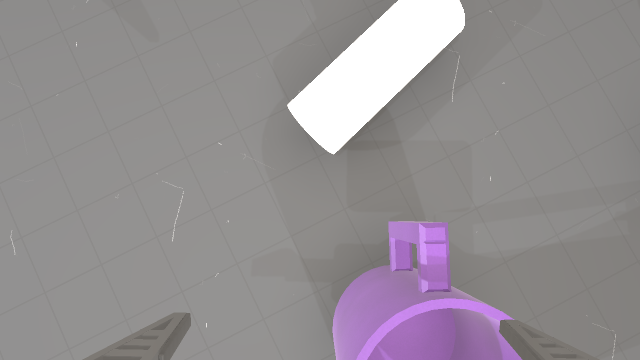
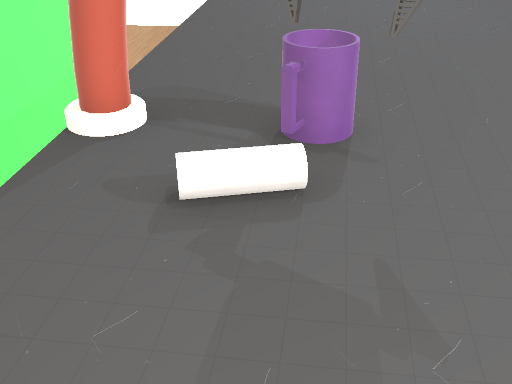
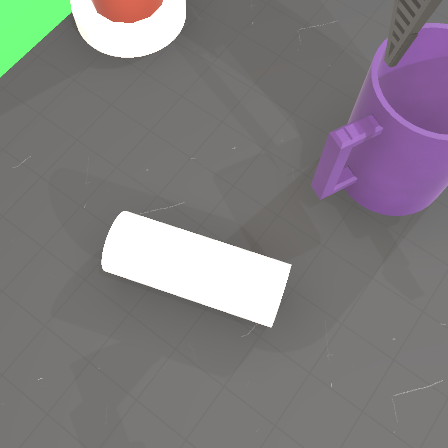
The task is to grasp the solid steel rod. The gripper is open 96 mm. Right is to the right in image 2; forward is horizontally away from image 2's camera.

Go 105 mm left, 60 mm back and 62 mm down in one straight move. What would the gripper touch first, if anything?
Nothing
